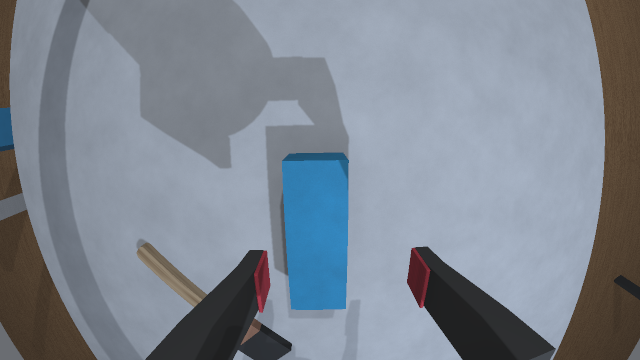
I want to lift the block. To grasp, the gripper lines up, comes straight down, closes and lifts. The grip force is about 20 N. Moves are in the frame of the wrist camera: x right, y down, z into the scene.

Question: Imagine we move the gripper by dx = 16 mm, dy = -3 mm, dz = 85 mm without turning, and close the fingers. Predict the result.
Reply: A finger hits the block on the way in.

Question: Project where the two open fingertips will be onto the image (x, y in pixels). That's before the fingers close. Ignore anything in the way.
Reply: [306, 233] and [395, 231]

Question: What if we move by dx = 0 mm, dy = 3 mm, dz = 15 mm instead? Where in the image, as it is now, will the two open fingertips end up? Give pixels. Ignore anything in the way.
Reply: [273, 264] and [401, 262]

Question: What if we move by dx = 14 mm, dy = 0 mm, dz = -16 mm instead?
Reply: [291, 280] and [443, 272]

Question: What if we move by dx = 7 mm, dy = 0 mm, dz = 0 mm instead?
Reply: [282, 269] and [421, 264]

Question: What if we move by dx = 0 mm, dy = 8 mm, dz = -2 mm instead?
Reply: [269, 283] and [408, 280]

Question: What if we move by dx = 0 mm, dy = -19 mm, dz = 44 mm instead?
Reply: [279, 221] and [390, 219]

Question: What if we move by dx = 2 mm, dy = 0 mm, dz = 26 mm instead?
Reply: [280, 255] and [399, 253]

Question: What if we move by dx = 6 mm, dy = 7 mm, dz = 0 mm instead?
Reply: [279, 280] and [417, 276]

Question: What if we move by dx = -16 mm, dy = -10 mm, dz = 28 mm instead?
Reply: [251, 238] and [371, 238]
